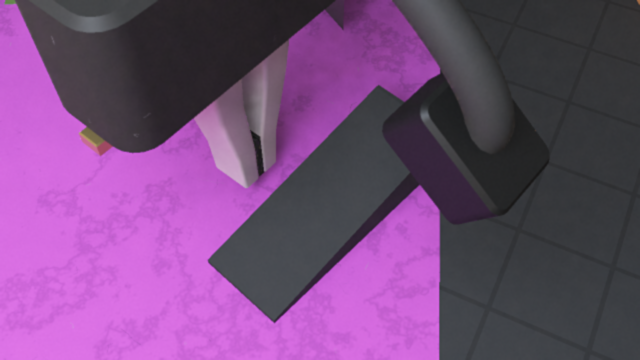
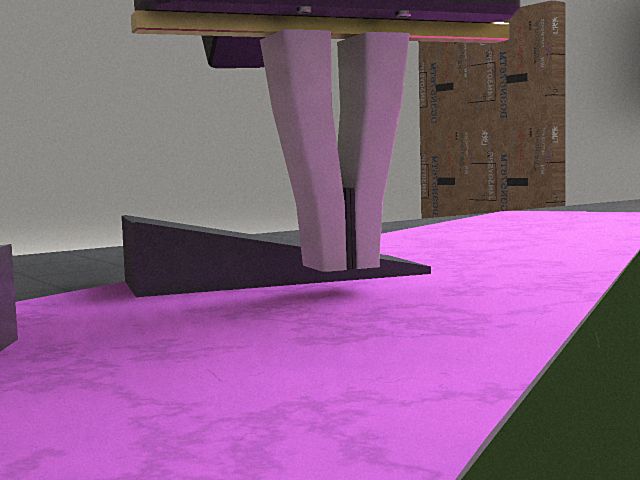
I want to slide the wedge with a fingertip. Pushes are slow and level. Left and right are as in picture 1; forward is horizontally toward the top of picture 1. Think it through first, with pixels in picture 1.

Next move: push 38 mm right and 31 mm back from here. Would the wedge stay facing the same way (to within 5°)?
Center of mass: (351, 181)
Path: (246, 163) to (327, 220)
Looking along the push, its line passes 23 mm right of the center of mass.
Pushing on the right turns it counterclockwise.
Answer: No.
